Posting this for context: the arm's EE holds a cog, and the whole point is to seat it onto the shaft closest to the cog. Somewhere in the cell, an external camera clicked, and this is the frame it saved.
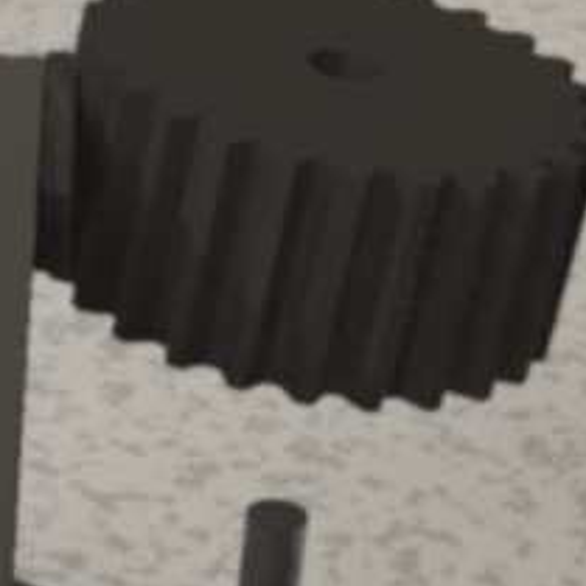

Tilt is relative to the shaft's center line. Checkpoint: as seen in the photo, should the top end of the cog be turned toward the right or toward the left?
left

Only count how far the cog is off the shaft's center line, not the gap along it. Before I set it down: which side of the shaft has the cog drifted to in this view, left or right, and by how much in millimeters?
Left, 1 millimeter

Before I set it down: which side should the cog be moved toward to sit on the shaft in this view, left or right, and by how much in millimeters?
Right, 1 millimeter
